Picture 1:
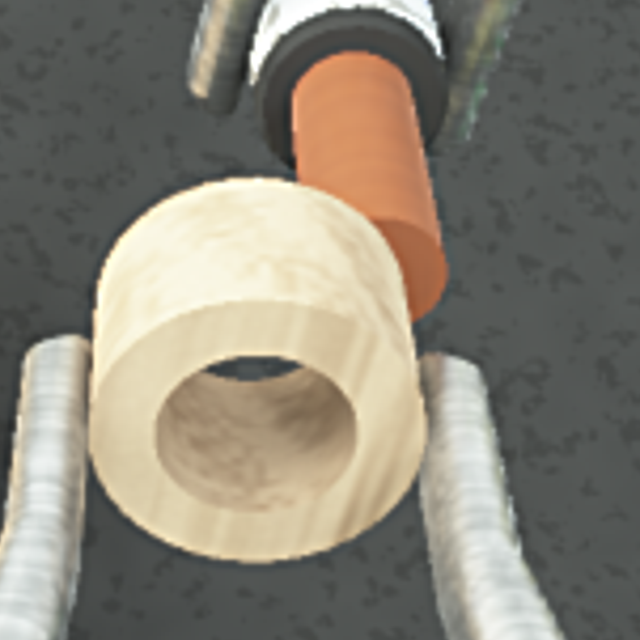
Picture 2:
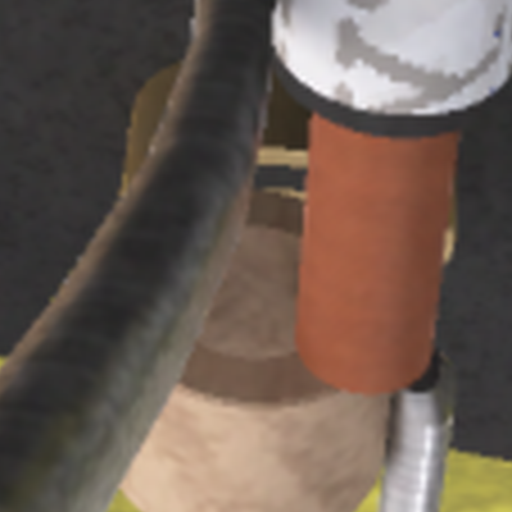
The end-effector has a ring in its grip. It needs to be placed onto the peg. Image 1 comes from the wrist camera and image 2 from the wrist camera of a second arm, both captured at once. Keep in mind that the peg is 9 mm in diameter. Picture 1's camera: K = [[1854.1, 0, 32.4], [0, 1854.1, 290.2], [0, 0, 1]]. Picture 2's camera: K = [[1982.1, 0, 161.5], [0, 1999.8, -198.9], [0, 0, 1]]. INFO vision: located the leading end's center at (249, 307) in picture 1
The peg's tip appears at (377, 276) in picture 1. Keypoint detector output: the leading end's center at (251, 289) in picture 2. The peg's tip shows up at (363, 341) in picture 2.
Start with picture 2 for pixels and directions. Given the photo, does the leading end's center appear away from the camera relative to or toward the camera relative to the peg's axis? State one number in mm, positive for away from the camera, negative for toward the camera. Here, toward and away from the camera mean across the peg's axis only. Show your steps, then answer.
Picture 2: leading end at (251, 289), peg at (363, 341)
Picture 1: leading end at (249, 307), peg at (377, 276)
Let g be the gap along the axis, d the offset away from picture 2's camera, and s the offset to the right in picture 2
s ≈ -7.7 mm
In picture 2 it looks -2.4 mm out along the axis: 0.7 g - 0.72 d - 0.03 s = -2.4
In picture 1 it looks 0.8 mm out along the axis: 0.57 g + 0.77 d + 0.28 s = 0.8
Solving: g = 0.1 mm, d = 3.8 mm
=> 3.8

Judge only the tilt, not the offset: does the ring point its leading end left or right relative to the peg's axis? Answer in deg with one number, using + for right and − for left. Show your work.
Leading end at (251, 289)
10 mm back along its center line: (245, 394)
If it were straight, that would be at (245, 394)
The difference has a component of 0.0 px right
At about 14.3 px/mm, that's 0.0 / 14.3 = 0.0 mm
Its tail end leans asin(0.0 / 10) = 0° that way
=> 0
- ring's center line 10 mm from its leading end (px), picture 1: (254, 400)
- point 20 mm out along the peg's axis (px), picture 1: (406, 475)
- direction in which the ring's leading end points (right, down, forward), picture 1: [0.07, -0.57, 0.82]
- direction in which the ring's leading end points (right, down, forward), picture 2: [0.02, -0.86, -0.52]
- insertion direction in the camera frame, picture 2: [0.02, -0.86, -0.52]
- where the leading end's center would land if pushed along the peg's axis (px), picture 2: (251, 287)
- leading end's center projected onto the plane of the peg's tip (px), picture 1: (249, 306)

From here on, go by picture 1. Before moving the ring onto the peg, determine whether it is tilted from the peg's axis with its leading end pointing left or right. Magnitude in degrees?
0°

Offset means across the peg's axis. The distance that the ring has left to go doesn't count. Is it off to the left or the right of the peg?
left

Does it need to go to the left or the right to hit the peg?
right
